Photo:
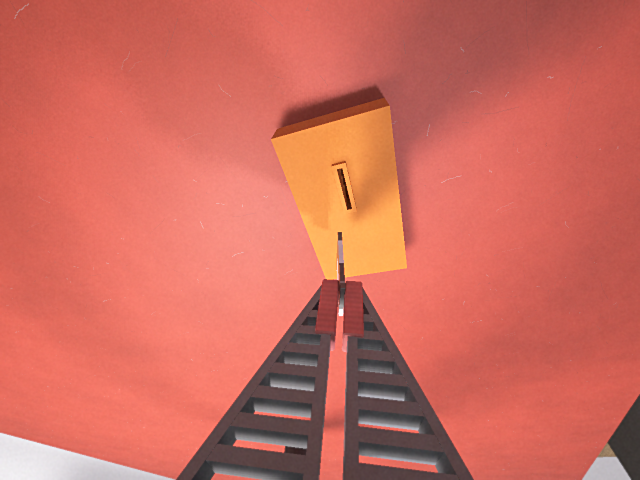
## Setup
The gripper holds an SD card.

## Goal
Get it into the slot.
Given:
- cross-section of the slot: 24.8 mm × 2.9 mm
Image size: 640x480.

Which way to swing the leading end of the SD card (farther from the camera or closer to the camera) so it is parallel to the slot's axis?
farther
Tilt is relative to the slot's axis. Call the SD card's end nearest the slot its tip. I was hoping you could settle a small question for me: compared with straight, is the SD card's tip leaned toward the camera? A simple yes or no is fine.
Yes
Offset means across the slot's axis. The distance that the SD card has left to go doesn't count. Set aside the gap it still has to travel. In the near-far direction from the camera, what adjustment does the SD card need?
Move it nearer the camera.
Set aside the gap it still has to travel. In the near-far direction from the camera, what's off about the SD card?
It's too far from the camera.
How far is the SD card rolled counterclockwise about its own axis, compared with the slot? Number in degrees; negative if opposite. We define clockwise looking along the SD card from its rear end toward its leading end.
-15.0
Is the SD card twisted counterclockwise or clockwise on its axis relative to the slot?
clockwise
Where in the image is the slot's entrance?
[344, 190]
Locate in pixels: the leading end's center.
[338, 247]
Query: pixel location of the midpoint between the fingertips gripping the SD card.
[341, 288]
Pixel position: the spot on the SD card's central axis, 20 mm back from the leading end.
[340, 280]
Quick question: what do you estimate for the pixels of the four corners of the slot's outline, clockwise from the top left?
[336, 169], [342, 167], [352, 209], [347, 210]
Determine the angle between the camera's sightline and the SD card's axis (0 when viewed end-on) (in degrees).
49.6
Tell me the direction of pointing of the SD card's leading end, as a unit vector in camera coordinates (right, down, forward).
[0.01, -0.74, 0.67]
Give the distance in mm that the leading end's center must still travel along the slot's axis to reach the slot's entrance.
20.9 mm
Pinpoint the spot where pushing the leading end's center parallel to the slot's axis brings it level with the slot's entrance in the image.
[338, 224]
